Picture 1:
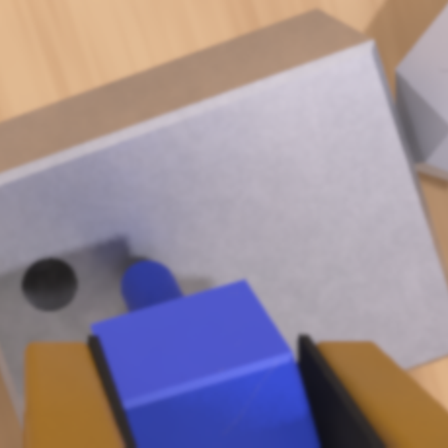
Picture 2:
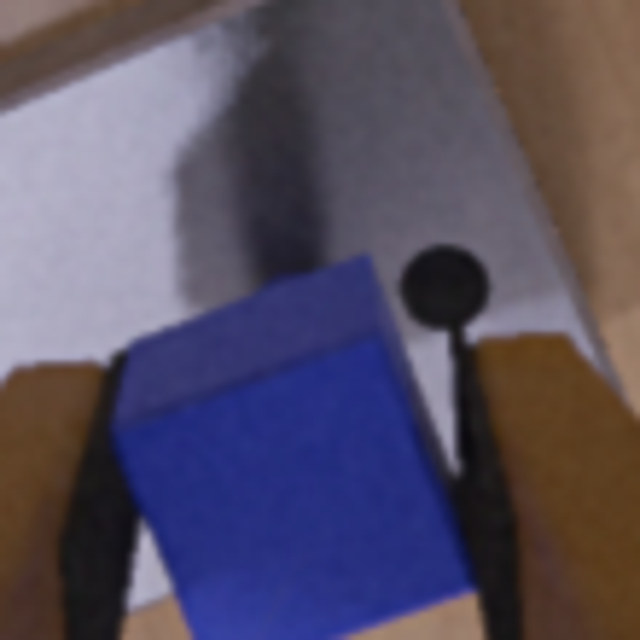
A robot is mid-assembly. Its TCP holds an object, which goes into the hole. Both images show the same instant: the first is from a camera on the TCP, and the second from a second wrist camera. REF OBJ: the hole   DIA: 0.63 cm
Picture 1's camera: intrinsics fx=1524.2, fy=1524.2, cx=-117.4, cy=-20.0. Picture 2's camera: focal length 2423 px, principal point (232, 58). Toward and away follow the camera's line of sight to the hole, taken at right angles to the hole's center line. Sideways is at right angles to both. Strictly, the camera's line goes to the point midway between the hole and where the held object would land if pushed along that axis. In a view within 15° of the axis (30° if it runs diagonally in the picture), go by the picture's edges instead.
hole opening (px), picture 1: (49, 284)
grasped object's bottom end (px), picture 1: (147, 285)
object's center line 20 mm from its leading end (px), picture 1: (183, 361)
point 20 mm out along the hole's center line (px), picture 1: (74, 355)
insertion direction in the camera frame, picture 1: [-0.01, -0.15, 0.99]
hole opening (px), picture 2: (444, 288)
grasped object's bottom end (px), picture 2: (293, 315)
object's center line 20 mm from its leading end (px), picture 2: (293, 399)
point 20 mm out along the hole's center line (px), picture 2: (461, 375)
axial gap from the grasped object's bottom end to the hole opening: 2 mm
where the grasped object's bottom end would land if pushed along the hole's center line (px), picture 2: (294, 306)
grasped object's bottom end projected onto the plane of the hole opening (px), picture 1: (143, 278)

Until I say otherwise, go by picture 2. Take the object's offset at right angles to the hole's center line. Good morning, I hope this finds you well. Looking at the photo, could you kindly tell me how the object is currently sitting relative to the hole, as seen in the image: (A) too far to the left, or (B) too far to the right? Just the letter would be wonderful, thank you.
A

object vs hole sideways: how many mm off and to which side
10 mm, left

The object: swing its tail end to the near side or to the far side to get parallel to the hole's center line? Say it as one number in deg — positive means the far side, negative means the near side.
1

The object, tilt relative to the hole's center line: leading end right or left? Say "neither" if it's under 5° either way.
neither

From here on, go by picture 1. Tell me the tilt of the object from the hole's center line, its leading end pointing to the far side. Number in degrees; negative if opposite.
-1

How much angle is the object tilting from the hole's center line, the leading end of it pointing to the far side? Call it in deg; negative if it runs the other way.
-1
